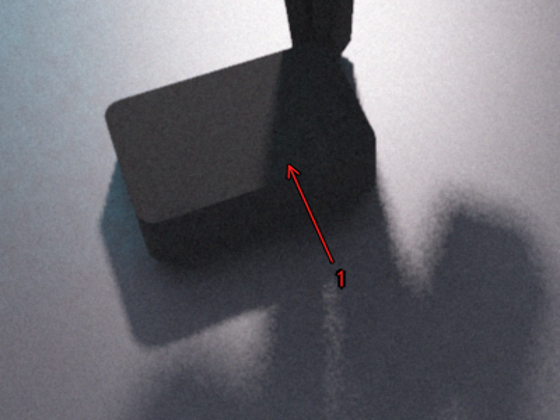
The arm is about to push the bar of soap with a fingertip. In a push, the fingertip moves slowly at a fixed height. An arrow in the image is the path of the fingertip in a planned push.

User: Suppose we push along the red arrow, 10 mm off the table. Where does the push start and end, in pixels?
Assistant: From [332, 261] to [289, 165]

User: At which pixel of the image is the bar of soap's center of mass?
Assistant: [242, 146]

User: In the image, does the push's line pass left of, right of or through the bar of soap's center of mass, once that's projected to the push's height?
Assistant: Right of it

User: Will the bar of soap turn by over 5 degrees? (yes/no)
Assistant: yes
